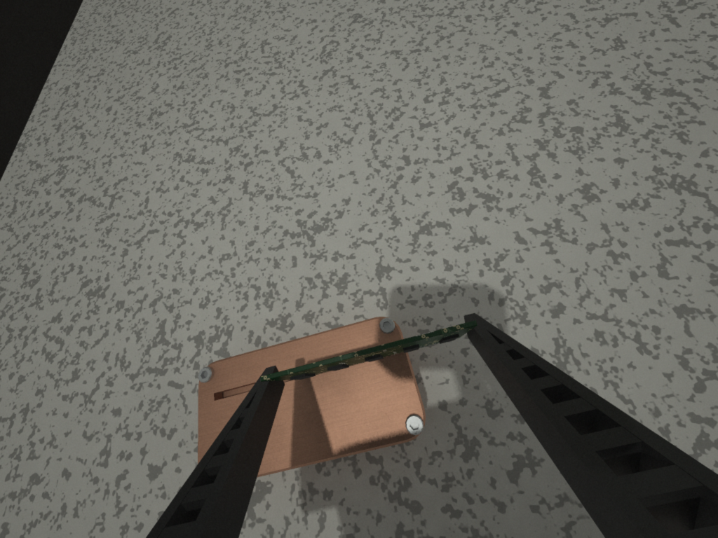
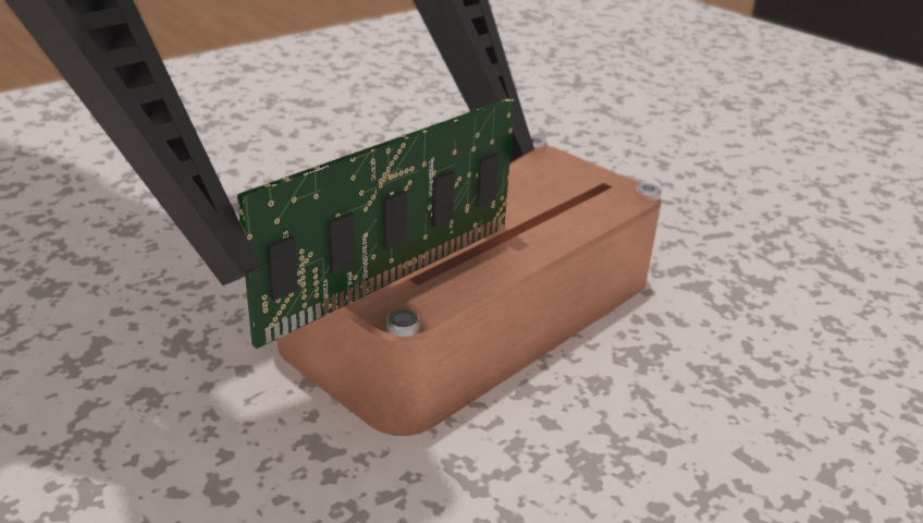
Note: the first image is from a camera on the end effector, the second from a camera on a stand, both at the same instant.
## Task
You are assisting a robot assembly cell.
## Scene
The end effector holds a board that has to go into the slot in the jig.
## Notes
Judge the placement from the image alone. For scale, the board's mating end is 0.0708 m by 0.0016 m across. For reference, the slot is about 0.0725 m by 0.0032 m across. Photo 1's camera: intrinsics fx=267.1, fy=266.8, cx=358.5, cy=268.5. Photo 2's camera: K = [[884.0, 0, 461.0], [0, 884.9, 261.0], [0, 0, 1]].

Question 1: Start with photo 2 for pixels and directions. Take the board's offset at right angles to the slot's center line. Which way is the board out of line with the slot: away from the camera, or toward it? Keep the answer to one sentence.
It is out of line toward the camera.

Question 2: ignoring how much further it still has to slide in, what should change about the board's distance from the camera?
make it farther

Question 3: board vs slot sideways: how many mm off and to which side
28.9 mm, left

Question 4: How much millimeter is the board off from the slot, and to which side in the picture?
28.9 mm to the left
